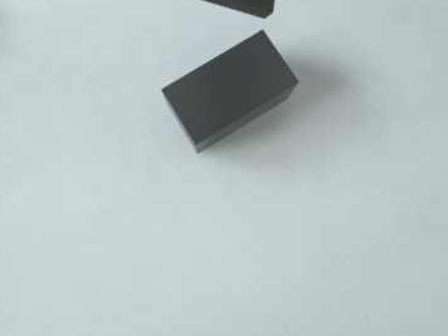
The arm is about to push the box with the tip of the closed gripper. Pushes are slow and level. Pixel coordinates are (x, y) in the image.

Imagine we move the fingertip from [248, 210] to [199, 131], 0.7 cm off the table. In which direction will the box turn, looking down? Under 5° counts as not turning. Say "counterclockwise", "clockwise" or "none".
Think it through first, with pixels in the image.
In the image, it goes mostly up.
The center of mass is at [228, 94]. Projected to the push's height, it's at [227, 100].
The push's line passes left of the center of mass.
Pushing up, left of the center of mass, turns it clockwise.
Answer: clockwise
